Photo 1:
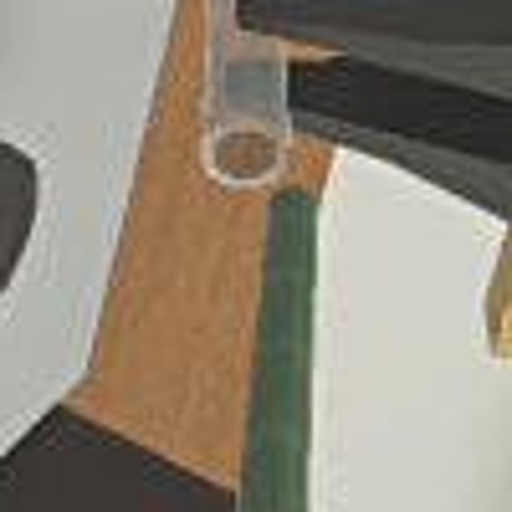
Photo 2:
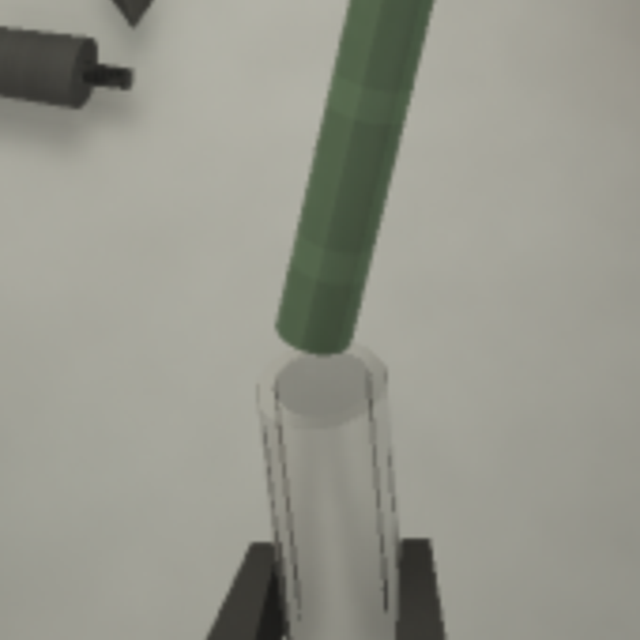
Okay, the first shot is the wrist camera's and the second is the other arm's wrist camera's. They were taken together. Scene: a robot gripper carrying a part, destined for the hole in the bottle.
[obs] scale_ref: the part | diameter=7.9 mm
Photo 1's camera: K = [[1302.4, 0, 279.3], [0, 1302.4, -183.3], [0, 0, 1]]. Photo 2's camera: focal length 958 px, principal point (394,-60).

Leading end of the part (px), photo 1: (293,208)
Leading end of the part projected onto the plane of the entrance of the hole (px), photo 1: (291,155)
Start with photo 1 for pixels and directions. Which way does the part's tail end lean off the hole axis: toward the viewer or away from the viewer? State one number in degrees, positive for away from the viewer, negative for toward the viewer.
-17
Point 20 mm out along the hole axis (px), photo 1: (243,249)
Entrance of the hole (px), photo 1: (244,155)
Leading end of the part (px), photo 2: (314,331)
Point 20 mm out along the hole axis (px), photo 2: (306,218)
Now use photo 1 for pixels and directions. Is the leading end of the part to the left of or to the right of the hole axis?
Right
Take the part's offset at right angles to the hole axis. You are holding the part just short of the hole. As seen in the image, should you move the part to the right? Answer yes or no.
No
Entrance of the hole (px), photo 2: (321,381)
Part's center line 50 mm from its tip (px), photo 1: (278,418)
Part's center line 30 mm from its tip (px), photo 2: (380,46)
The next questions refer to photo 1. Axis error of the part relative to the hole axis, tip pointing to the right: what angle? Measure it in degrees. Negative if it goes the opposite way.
3
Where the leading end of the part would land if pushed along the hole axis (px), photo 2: (323,431)
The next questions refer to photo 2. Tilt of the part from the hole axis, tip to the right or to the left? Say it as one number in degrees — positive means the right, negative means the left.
-17
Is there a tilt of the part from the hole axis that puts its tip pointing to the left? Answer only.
Yes
